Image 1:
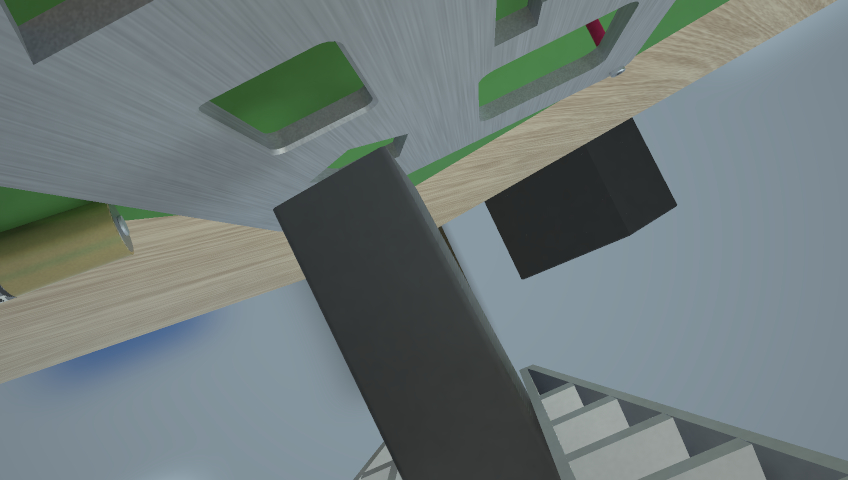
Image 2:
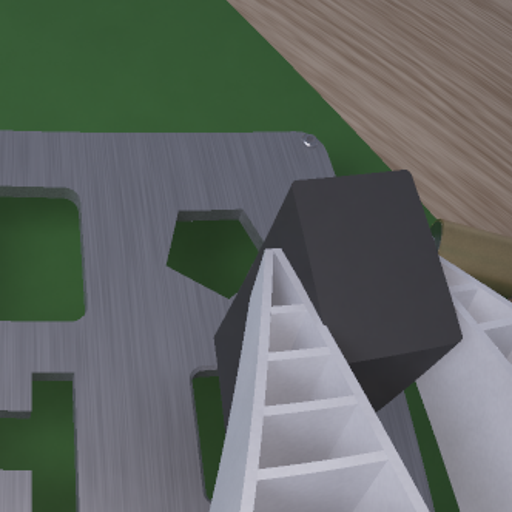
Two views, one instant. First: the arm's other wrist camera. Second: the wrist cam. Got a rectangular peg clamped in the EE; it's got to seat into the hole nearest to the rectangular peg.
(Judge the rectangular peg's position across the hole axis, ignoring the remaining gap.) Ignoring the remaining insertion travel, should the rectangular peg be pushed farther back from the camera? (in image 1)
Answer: No.

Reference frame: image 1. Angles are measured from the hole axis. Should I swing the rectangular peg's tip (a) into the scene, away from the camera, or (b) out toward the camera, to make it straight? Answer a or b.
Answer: b

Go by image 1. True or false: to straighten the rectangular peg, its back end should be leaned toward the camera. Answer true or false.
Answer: false

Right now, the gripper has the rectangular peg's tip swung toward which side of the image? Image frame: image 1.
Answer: Left

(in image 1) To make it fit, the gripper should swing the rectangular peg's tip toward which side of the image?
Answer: Right

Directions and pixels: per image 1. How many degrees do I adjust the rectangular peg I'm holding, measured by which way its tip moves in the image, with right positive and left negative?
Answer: 3°

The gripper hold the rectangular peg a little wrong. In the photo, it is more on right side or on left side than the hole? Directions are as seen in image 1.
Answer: Right side

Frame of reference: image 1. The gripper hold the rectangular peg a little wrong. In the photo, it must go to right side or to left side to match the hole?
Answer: Left side
